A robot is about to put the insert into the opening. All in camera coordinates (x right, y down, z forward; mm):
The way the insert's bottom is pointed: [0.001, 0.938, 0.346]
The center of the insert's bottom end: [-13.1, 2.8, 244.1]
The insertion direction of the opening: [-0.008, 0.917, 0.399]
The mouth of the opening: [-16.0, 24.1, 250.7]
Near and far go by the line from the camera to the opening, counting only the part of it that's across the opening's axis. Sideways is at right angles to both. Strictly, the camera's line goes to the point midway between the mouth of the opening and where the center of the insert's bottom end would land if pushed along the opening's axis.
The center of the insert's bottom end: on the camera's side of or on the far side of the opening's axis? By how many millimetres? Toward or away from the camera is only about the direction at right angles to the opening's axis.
far side, 2 mm

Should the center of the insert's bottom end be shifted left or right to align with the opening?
left

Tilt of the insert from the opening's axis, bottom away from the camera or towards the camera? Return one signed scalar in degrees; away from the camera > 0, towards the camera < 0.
-3

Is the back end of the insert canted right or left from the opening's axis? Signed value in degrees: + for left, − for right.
0
